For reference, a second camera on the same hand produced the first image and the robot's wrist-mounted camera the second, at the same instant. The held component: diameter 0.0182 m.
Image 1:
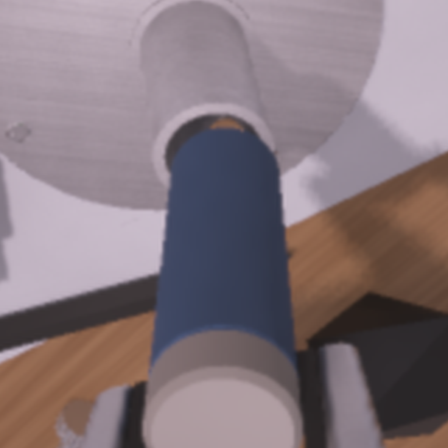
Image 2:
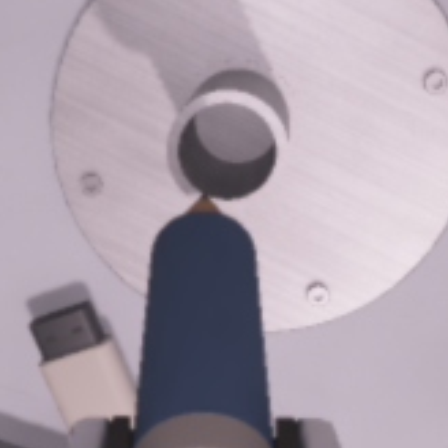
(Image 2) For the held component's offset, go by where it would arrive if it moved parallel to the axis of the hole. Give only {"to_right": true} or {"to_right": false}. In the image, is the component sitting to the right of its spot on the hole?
{"to_right": false}
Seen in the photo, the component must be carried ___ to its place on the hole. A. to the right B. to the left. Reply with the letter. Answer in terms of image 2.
A
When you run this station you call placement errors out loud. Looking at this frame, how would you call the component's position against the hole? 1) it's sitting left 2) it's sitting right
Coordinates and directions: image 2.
1
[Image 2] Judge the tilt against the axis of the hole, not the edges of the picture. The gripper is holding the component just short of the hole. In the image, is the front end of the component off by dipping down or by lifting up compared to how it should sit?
up
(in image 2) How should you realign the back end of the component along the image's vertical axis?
Tilt it up
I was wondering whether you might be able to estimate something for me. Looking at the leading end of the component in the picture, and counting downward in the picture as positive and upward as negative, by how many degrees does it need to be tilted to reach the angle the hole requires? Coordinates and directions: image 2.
+11.9°
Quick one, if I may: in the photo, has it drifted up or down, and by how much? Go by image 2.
Down, 8.7 mm
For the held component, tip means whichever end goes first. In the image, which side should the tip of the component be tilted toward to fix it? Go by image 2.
Right
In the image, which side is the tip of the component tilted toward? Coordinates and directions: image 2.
Left
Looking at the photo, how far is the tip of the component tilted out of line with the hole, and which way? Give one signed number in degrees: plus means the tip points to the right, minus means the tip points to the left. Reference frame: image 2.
-4.4°
